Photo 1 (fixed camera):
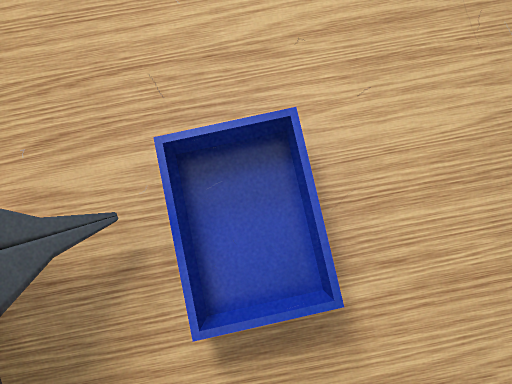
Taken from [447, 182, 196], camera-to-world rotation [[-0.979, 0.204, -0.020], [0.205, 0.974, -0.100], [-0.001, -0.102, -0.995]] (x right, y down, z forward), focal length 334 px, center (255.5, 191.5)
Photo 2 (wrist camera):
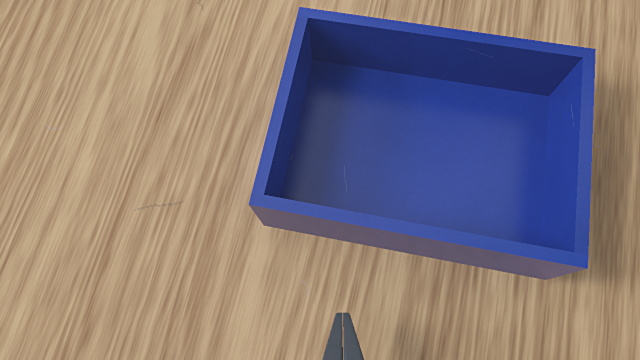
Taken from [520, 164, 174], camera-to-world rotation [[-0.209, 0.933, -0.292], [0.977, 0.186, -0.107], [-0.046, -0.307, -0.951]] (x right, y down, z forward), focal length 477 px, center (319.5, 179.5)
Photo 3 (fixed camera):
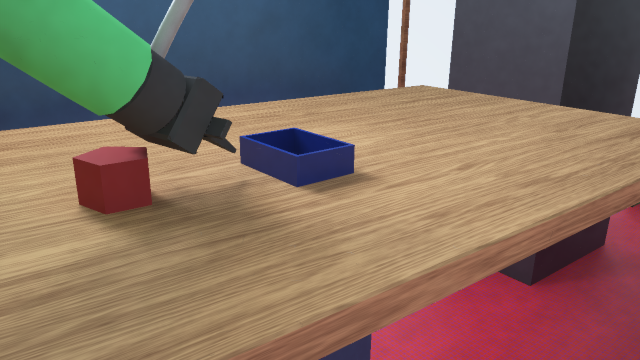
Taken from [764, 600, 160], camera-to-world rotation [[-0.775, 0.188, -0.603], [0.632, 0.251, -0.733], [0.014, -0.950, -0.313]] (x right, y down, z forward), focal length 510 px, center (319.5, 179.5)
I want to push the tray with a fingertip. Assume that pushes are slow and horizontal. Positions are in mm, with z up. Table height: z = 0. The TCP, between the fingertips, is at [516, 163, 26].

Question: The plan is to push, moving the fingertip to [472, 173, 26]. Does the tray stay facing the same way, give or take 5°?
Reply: Yes.

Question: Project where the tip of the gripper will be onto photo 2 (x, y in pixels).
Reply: [398, 186]
